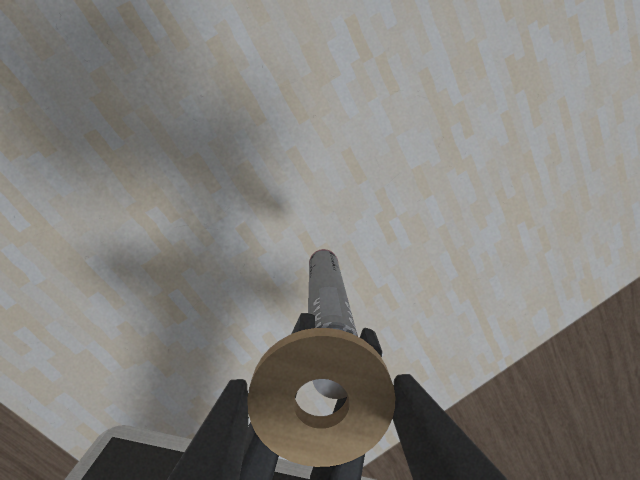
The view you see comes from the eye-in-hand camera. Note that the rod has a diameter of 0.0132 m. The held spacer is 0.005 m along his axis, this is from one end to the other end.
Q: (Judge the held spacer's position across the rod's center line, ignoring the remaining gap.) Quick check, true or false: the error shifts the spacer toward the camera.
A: False
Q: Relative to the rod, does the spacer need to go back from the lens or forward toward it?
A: Forward toward the lens, 2 mm.
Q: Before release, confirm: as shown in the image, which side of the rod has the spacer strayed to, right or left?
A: Left
